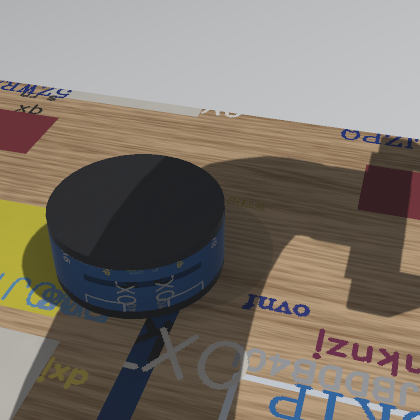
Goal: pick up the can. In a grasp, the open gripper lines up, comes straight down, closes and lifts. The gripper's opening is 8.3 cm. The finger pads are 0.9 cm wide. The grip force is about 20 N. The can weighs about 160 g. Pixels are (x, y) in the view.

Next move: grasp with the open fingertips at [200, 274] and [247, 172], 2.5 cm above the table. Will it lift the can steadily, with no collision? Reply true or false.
false
